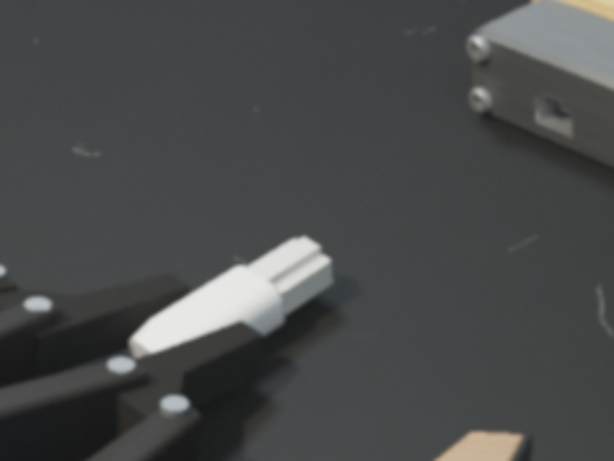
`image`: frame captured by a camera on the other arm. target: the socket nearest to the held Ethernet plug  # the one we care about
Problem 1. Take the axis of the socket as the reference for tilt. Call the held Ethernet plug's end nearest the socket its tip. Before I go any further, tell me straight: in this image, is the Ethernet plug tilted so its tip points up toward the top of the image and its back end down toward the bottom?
Yes

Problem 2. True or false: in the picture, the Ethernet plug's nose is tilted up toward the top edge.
True
